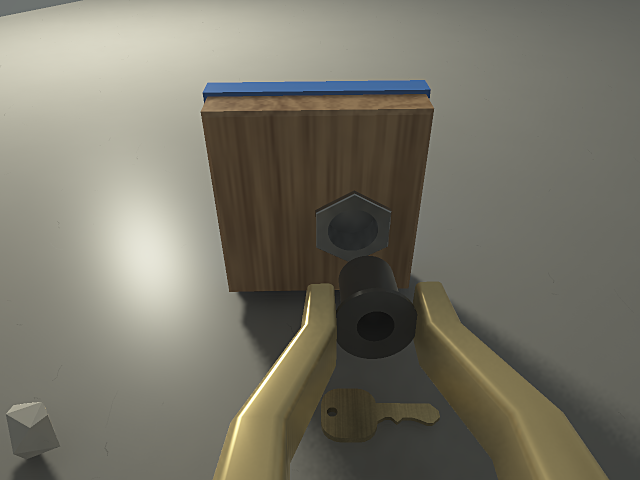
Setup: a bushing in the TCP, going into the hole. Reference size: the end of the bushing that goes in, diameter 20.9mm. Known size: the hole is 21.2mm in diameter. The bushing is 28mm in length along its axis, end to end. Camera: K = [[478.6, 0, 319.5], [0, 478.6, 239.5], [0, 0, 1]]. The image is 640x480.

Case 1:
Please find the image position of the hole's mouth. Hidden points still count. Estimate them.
(353, 230)
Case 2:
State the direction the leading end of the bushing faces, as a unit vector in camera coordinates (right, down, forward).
[-0.03, -0.48, 0.87]
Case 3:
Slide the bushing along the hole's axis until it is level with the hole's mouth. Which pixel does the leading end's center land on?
(359, 237)
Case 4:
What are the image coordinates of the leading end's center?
(365, 279)
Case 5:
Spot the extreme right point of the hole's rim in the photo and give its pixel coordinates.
(378, 227)
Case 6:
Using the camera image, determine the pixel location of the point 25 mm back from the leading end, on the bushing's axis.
(374, 320)
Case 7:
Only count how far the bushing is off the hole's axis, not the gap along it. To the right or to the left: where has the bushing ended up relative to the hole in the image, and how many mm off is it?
To the right, 2.4 mm
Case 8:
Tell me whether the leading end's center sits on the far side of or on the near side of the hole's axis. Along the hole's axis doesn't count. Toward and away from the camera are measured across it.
far side
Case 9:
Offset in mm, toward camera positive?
-4.0 mm
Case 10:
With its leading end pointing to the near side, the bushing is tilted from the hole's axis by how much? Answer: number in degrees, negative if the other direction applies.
-8
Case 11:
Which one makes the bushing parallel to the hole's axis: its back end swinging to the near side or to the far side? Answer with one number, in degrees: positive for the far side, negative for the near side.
8
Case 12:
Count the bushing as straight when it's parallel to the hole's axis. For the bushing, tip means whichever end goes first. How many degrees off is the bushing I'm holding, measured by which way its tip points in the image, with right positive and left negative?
-2°
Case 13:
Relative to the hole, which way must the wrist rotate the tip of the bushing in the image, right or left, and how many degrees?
Right, 2 degrees
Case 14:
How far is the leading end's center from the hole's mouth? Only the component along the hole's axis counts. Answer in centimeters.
2.68 cm
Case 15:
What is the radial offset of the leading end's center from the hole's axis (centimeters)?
0.46 cm
